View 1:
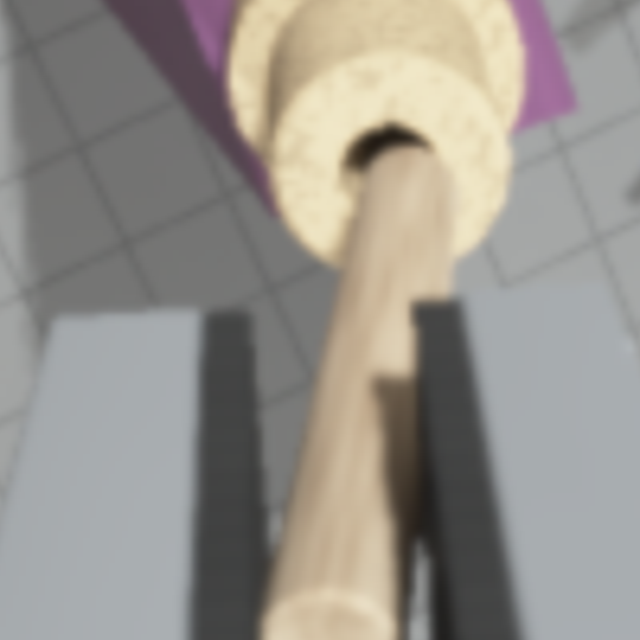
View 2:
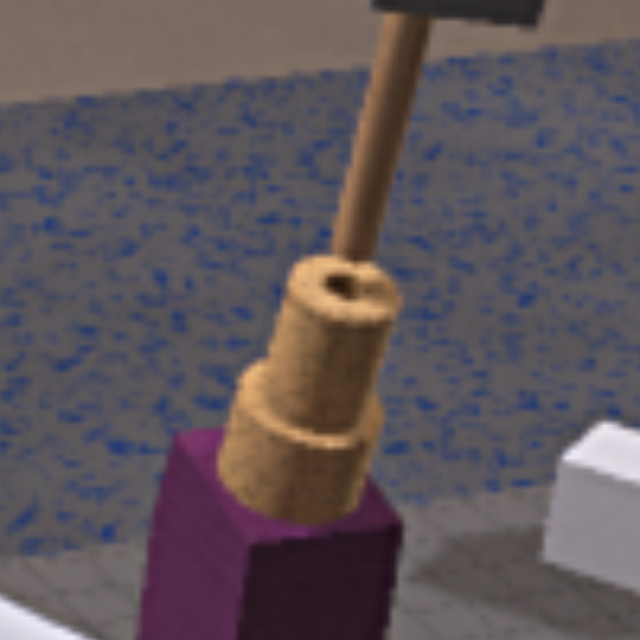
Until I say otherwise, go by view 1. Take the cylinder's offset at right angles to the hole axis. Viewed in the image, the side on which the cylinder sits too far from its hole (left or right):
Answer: Right
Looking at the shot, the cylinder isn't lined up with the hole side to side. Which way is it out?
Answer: Right
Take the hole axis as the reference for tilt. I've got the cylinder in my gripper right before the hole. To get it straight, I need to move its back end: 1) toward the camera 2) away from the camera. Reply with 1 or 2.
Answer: 2
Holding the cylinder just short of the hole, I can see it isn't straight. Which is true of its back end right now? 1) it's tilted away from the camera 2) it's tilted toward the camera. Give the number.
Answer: 2
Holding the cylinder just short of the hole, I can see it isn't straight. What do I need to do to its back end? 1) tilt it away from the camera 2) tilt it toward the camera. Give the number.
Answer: 1
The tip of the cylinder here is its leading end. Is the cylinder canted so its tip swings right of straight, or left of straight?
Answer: Right
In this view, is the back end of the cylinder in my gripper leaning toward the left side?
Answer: Yes
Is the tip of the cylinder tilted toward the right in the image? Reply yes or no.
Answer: yes
